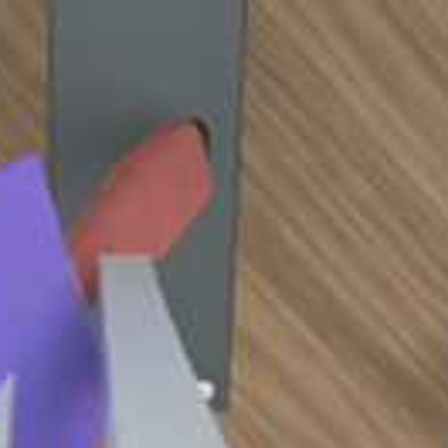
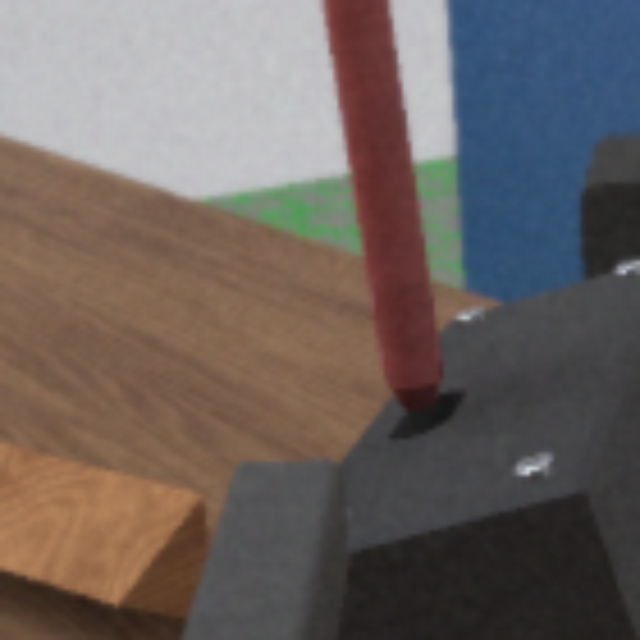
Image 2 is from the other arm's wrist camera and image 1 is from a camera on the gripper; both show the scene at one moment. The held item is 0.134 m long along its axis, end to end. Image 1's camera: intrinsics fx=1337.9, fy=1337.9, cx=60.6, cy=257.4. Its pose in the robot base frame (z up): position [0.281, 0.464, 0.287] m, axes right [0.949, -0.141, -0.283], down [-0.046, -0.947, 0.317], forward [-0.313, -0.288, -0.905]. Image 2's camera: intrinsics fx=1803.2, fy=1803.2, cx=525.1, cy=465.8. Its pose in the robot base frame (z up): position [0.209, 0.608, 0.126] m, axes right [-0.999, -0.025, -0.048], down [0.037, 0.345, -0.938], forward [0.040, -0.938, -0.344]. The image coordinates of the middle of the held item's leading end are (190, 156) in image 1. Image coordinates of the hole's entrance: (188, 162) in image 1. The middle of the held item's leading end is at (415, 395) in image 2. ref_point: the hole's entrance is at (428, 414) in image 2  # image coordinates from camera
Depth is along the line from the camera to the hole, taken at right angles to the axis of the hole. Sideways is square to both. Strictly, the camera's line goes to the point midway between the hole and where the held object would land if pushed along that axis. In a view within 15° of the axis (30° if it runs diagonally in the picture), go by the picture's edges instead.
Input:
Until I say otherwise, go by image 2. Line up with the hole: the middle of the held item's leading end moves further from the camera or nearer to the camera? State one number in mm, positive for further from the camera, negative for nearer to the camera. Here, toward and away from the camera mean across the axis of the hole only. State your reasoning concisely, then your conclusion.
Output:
Image 2: leading end at (415, 395), hole at (428, 414)
Image 1: leading end at (190, 156), hole at (188, 162)
Let g be the gap along the axis, d the offset away from image 2's camera, and s the offset to the right in image 2
s ≈ -0.6 mm
In image 2 it looks 2.6 mm out along the axis: 0.97 g + 0.24 d = 2.6
In image 1 it looks -0.7 mm out along the axis: 0.28 g + 0.96 d - 0.02 s = -0.7
Solving: g = 3.1 mm, d = -1.6 mm
Answer: 1.6
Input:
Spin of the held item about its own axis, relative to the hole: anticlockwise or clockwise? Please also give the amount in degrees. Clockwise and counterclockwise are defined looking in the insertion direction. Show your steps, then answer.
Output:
Across its leading end, its midline runs from (398, 397) to (432, 392)
Matched to the hole, that would run from (399, 395) to (432, 394)
So it's rolled about 18° anticlockwise
Answer: 18 deg anticlockwise
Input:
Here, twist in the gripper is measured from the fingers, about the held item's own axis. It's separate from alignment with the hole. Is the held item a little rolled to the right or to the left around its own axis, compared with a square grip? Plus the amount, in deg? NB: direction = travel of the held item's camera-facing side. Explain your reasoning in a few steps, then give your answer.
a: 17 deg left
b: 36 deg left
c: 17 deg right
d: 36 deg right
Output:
Across its leading end, its midline runs from (398, 397) to (432, 392)
Square in the fingers, that would run from (398, 395) to (432, 394)
So it's rolled about 17° to the right
Answer: c
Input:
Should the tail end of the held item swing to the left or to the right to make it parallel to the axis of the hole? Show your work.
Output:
Leading end at (415, 395)
30 mm back along its center line: (376, 143)
If it were straight, that would be at (323, 148)
The difference has a component of 51.1 px to the right
At about 9.09 px/mm, that's 51.1 / 9.09 = 5.6 mm
Its tail end leans asin(5.6 / 30) = 11° that way, so its leading end points to the left
Answer: Left
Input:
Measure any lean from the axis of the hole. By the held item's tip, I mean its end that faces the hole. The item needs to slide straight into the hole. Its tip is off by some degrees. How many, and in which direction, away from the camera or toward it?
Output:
10 degrees, away from the camera.
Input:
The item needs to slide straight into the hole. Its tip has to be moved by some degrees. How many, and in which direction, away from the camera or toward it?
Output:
10 degrees, toward the camera.
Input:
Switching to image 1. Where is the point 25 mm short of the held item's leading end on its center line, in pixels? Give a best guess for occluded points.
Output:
(167, 180)
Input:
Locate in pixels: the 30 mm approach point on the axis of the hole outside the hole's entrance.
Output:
(205, 212)
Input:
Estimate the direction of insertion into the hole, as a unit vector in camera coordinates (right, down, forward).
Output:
[0.00, -0.33, 0.94]
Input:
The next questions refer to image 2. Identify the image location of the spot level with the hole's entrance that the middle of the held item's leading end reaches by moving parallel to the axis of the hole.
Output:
(424, 419)
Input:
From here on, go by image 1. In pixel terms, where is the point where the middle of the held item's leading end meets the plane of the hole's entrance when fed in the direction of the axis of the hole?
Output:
(188, 152)
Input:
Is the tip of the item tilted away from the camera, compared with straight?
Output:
Yes
